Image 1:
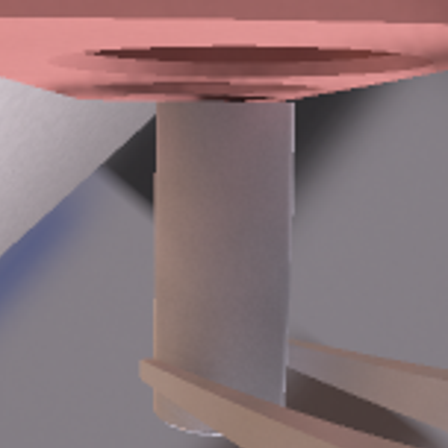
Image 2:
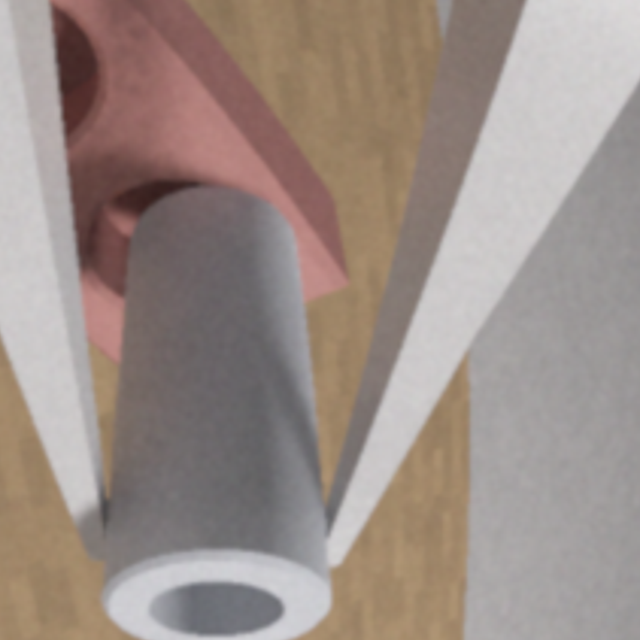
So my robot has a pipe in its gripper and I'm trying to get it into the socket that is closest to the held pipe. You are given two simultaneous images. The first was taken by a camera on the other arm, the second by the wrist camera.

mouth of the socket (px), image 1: (194,98)
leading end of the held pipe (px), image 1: (225,101)
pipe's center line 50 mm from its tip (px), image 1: (221,327)
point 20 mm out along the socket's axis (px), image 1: (193,193)
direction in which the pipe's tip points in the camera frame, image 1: [0.01, -1.00, 0.05]
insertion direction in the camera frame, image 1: [0.01, -1.00, 0.08]
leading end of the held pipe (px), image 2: (213,251)
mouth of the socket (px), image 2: (172,255)
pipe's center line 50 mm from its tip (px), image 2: (215,479)
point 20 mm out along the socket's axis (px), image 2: (167,329)
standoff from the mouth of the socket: 1 mm
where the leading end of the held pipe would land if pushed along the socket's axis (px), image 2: (213,250)
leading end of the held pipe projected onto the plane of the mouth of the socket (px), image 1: (225,99)
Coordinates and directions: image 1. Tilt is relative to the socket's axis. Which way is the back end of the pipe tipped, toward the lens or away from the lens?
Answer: Away from the lens
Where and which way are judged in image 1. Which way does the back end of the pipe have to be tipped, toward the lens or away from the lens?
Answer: Toward the lens
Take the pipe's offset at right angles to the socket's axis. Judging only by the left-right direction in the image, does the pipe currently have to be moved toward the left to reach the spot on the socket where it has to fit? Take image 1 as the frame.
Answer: Yes
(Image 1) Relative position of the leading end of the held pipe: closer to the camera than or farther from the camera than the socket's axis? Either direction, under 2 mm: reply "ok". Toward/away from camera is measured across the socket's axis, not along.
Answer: farther
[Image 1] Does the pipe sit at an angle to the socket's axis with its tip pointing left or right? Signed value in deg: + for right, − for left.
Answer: 0
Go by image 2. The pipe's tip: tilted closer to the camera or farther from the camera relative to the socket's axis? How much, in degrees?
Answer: closer, 2 degrees
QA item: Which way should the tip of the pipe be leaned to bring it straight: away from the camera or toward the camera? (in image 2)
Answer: The tip should be leaned 2° away from the camera.
